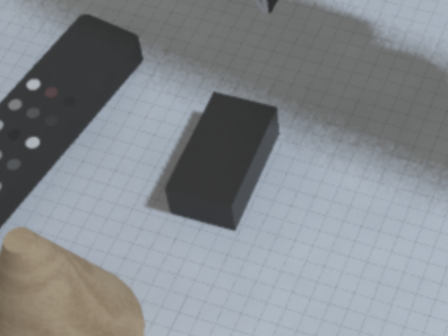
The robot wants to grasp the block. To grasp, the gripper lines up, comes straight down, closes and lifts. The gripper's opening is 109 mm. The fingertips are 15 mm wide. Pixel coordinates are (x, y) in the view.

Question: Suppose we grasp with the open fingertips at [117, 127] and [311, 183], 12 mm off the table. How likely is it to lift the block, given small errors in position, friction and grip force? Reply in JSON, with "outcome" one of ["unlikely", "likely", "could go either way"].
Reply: {"outcome": "likely"}
